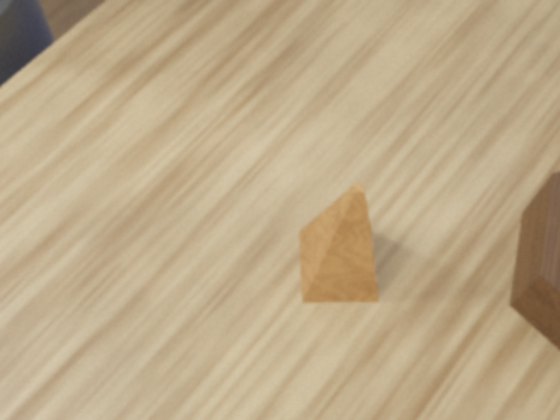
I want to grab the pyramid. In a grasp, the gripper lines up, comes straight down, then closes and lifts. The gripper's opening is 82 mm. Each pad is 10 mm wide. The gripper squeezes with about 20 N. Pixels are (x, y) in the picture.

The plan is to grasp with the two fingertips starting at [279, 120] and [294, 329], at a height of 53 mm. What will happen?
The fingers miss it, and close on air.
